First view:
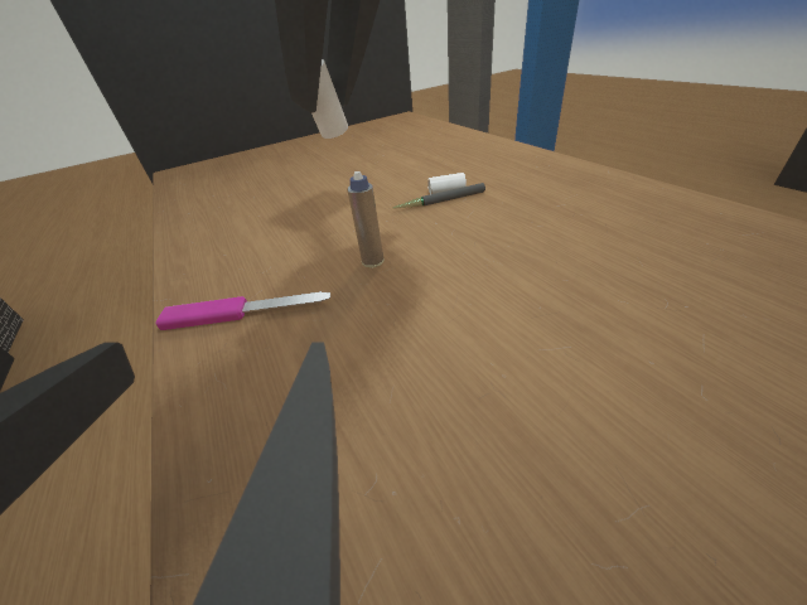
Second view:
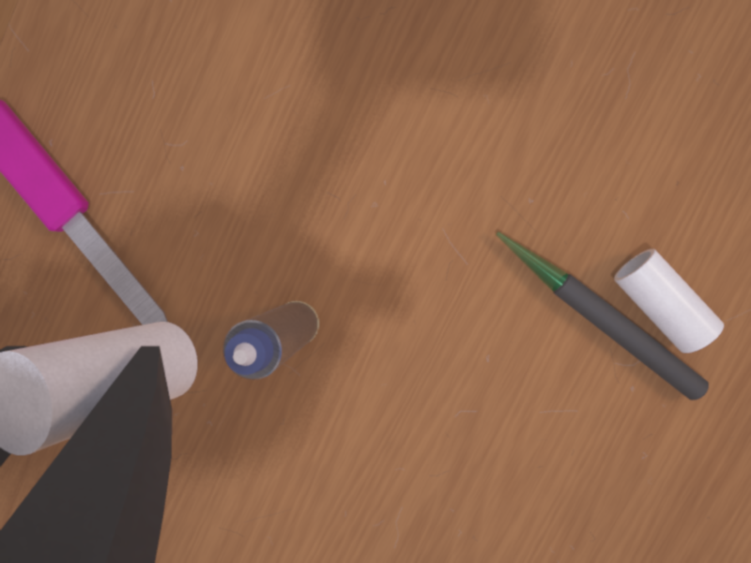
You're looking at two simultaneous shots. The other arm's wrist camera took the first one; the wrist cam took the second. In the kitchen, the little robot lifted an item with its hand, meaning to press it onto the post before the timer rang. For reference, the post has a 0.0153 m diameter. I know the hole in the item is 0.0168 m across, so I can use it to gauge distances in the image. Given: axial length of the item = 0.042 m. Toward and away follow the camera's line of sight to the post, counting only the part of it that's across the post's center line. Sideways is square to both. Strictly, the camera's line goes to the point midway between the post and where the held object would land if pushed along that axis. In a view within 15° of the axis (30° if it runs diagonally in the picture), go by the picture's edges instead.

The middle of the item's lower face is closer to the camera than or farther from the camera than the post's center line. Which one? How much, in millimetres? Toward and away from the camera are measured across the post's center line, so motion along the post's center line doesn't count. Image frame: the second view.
Farther, 5.9 mm
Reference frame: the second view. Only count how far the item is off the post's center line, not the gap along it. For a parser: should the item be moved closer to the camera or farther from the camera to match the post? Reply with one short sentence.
It should be moved closer to the camera.
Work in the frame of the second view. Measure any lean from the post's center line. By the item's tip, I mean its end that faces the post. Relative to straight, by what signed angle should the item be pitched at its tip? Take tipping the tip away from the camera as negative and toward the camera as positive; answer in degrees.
-15°
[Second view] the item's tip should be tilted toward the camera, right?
no
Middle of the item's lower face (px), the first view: [334, 130]
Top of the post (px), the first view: [357, 172]
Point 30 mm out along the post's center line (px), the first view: [349, 131]
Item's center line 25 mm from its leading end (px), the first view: [320, 94]
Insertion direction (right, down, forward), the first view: [0.10, 0.77, 0.63]
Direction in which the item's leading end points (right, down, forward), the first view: [0.24, 0.58, 0.78]
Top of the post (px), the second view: [240, 357]
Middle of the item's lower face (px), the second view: [166, 359]
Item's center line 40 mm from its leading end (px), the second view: [23, 400]
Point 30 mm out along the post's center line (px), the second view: [204, 378]
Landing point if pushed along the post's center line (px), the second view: [211, 340]
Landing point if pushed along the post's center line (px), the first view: [344, 175]
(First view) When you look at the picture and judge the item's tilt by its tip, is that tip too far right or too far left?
The tip is too far right.
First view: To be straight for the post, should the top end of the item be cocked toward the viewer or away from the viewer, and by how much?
Away from the viewer, 12°
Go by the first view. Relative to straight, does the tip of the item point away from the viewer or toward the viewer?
away
